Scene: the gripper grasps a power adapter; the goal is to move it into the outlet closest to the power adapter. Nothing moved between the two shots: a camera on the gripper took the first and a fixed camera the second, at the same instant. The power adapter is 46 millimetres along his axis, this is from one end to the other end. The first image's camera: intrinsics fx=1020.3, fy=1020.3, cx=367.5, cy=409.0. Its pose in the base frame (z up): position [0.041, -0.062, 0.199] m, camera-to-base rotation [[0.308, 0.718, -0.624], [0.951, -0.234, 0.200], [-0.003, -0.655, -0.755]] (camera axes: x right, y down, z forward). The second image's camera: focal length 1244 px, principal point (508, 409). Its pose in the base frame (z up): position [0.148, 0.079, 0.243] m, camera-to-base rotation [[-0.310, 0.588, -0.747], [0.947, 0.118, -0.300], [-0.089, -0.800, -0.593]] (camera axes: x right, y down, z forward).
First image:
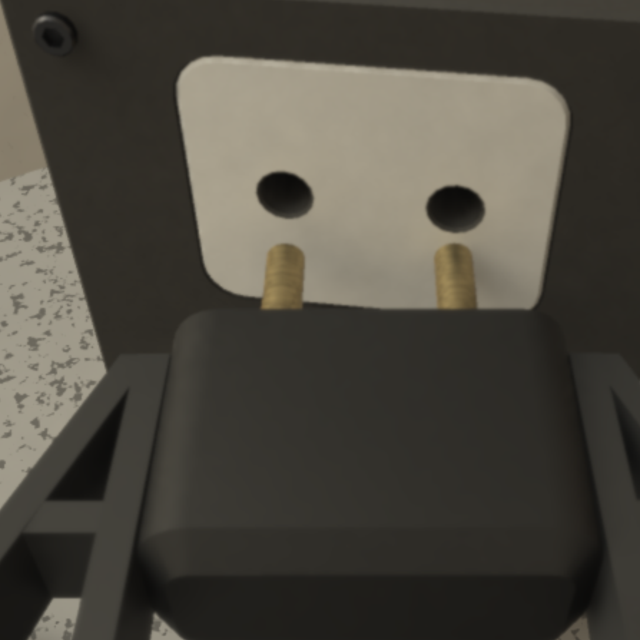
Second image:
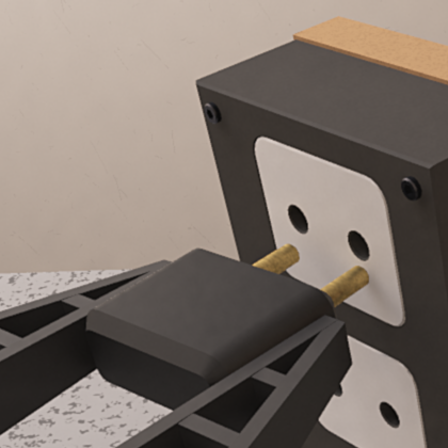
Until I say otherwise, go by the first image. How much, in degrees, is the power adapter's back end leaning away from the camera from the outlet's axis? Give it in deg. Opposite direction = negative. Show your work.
If it were straight, the power adapter would be seen about 41° from end-on
It's seen about 40° from end-on
Its back end leans 41 - 40 = 1° toward the camera, so its leading end points away from the camera
So: -1
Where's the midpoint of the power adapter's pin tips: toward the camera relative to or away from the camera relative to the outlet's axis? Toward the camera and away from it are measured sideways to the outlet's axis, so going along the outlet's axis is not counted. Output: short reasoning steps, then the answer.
The first image: leading end at (369, 255), outlet at (369, 202)
The second image: leading end at (327, 263), outlet at (327, 232)
Let g be the gap along the axis, d the offset away from the first image's camera, and s the offset to the right in the first image
s ≈ 1.2 mm
In the first image it looks 5.7 mm out along the axis: 0.62 g + 0.79 d - 0.01 s = 5.7
In the second image it looks 3.0 mm out along the axis: 0.87 g + 0.33 d - 0.38 s = 3.0
Solving: g = 1.8 mm, d = 5.9 mm
So: away
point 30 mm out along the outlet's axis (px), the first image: (325, 405)
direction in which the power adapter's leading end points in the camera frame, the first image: [0.00, -0.75, 0.66]
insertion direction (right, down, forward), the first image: [0.14, -0.75, 0.65]
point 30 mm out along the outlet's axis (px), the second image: (203, 297)
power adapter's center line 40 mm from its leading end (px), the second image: (176, 361)
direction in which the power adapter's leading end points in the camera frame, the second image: [0.59, -0.52, 0.62]
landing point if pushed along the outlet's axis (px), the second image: (333, 259)
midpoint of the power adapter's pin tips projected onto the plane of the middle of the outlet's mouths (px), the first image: (371, 245)
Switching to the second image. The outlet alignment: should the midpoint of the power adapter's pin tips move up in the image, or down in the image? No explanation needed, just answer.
up
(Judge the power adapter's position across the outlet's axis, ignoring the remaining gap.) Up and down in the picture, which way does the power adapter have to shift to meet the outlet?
Up
